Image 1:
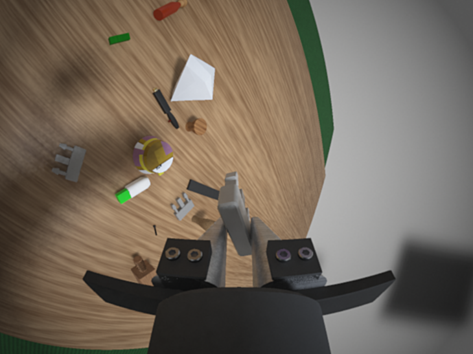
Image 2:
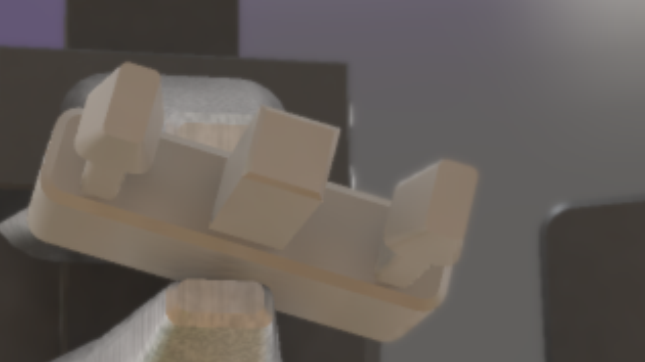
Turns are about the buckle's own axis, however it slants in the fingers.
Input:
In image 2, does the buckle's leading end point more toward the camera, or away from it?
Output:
toward

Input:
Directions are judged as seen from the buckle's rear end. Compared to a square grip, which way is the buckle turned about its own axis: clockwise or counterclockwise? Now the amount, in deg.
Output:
counterclockwise, 15°
